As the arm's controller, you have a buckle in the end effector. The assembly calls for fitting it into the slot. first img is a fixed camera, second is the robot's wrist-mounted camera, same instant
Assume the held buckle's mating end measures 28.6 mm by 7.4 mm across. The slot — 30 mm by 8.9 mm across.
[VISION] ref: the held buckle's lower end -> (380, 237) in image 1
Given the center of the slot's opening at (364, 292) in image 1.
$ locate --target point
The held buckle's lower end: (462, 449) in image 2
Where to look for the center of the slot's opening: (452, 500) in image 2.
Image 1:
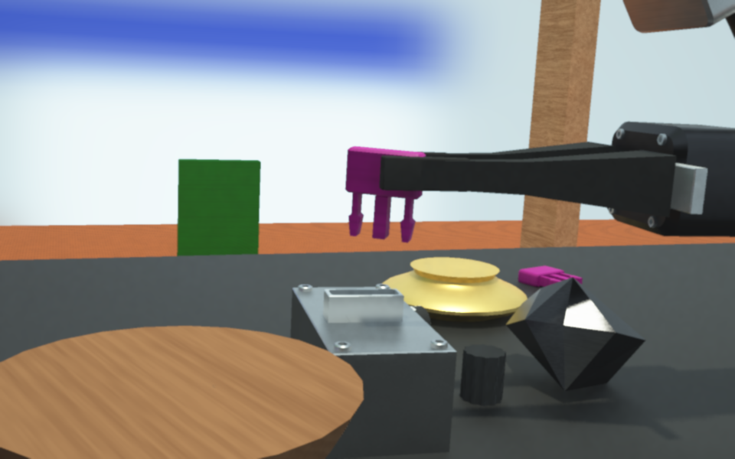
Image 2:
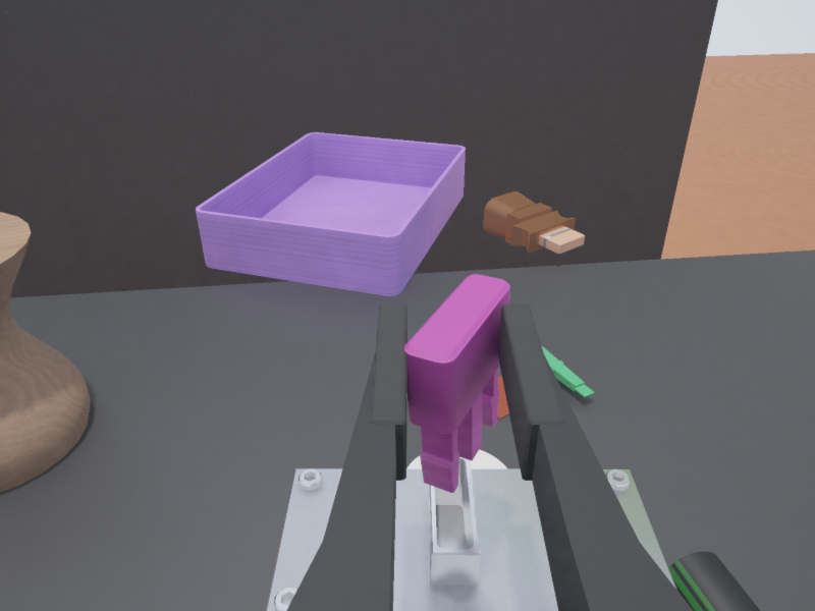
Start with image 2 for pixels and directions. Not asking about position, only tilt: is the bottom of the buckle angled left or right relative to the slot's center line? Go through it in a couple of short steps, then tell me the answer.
Bottom at (462, 449)
30 mm back along its center line: (461, 343)
If it were straight, that would be at (467, 342)
The difference has a component of 6.8 px left
At about 4.85 px/mm, that's 6.8 / 4.85 = 1.4 mm
Its top leans asin(1.4 / 30) = 3° that way, so its bottom points right
=> right

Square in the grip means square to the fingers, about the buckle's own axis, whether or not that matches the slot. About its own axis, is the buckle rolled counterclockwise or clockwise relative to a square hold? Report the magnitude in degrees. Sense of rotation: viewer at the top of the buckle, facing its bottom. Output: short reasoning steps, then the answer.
Across its bottom, its midline runs from (447, 444) to (477, 454)
Square in the fingers, that would run from (446, 450) to (478, 449)
So it's rolled about 28° clockwise
=> clockwise, 28°

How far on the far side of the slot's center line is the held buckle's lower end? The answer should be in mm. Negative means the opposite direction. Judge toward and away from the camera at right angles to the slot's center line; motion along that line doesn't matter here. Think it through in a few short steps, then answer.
Image 2: bottom at (462, 449), slot at (452, 500)
Image 1: bottom at (380, 237), slot at (364, 292)
Let g be the gap along the axis, d the offset away from image 2's camera, and s the offset to the right in image 2
s ≈ 1.8 mm
In image 2 it looks 11.3 mm out along the axis: 0.67 g + 0.74 d - 0.01 s = 11.3
In image 1 it looks 23.8 mm out along the axis: 0.97 g - 0.04 d + 0.25 s = 23.8
Solving: g = 23.8 mm, d = -6.3 mm
=> -6.3

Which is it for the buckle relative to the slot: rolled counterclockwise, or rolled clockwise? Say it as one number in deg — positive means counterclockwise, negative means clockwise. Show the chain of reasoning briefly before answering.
Across its bottom, its midline runs from (447, 444) to (477, 454)
Matched to the slot, that would run from (446, 450) to (478, 449)
So it's rolled about 28° clockwise
=> -28

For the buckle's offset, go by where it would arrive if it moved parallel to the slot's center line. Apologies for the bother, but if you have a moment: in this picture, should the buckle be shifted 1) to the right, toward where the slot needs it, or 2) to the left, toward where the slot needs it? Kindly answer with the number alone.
2

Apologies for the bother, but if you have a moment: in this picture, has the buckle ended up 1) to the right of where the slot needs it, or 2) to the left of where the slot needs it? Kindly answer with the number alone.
1

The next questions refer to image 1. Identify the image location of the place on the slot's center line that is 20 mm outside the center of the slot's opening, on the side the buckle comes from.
(366, 246)

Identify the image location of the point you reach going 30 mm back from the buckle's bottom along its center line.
(385, 168)

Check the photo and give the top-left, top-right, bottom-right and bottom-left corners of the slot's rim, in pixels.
(327, 289), (394, 289), (400, 294), (331, 295)

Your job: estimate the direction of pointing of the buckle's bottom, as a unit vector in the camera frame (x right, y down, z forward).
[-0.06, 0.97, 0.22]

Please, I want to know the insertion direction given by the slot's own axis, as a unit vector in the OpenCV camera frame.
[-0.05, 0.98, 0.18]

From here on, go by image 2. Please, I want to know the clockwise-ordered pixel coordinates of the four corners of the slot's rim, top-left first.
(433, 457), (465, 458), (474, 549), (437, 549)

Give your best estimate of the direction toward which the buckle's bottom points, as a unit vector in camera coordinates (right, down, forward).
[0.05, 0.85, 0.52]

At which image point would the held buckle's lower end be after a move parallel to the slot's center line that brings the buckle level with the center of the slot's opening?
(458, 519)

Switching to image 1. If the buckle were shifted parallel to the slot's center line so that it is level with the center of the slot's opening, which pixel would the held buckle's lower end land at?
(377, 291)

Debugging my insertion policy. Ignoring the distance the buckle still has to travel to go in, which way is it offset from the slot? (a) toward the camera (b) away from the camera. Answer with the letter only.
b

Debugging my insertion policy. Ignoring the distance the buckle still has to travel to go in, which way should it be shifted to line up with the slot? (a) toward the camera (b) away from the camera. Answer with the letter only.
a
